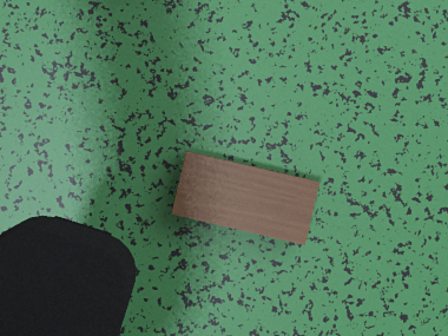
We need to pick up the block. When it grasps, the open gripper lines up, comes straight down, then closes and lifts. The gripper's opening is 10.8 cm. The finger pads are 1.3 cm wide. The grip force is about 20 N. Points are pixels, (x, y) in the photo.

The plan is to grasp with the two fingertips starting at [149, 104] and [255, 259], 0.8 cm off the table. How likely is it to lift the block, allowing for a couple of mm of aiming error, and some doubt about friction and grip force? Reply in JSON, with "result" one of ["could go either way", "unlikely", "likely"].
{"result": "likely"}
